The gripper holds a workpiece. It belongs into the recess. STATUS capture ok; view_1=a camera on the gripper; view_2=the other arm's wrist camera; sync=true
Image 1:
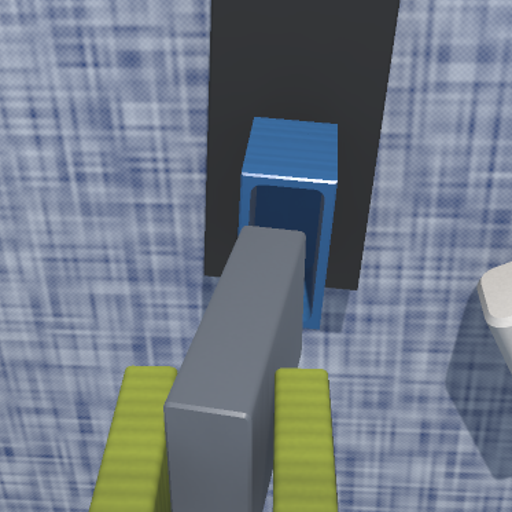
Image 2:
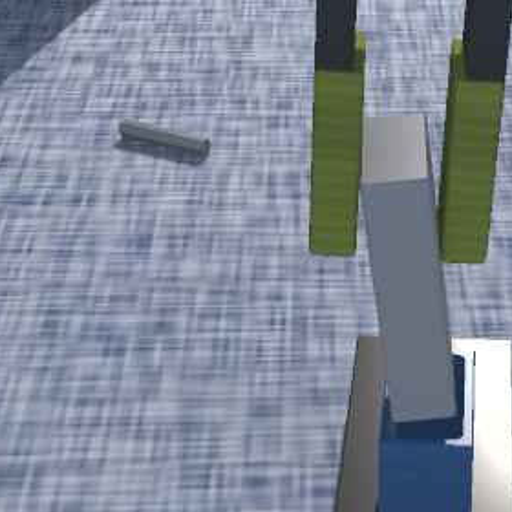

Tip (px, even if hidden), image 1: x=273, y=292
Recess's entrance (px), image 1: x=282, y=256
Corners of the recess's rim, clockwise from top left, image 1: x=251, y=183, x=325, y=190, x=310, y=322, x=243, y=316
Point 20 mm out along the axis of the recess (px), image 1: x=275, y=320
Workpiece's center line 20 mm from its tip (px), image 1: x=251, y=359
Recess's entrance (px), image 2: x=429, y=394
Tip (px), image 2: x=422, y=380
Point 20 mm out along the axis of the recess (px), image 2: x=430, y=305
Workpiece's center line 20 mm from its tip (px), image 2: x=411, y=287
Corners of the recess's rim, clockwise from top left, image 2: x=397, y=352, x=465, y=354, x=463, y=440, x=389, y=438
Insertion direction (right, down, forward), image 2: [-0.03, 0.80, 0.60]
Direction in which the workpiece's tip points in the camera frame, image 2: [0.09, 0.80, 0.59]
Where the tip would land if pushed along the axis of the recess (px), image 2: x=422, y=406
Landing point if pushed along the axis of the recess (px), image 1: x=275, y=274

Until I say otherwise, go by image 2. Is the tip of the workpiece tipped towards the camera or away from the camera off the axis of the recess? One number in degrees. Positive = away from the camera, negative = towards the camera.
-1

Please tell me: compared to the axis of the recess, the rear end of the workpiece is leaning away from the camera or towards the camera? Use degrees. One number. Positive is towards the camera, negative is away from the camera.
-1

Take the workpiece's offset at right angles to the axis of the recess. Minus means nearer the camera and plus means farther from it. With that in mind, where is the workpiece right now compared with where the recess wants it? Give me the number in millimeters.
-4 mm

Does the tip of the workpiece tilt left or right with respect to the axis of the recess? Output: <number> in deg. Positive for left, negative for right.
-7

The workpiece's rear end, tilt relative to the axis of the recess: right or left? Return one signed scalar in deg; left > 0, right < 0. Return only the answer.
7

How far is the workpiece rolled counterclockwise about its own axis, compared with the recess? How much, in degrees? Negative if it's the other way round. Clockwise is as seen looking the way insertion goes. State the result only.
3

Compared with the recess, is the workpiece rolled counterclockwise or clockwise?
Counterclockwise

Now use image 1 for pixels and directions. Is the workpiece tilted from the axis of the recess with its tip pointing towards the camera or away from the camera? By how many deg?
0°

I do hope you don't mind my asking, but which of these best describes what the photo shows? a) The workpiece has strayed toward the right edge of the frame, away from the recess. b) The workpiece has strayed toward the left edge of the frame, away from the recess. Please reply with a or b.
b

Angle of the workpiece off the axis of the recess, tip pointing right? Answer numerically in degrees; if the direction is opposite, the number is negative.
7
